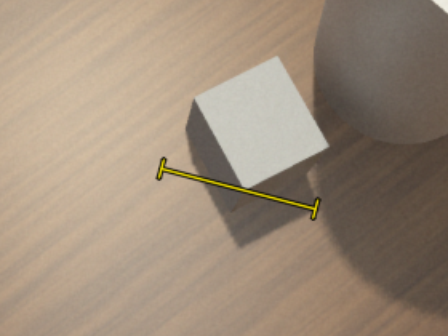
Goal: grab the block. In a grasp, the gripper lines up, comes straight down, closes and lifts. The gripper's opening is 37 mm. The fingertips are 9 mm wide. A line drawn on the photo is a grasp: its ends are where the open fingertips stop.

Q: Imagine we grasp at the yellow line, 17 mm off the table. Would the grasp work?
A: No
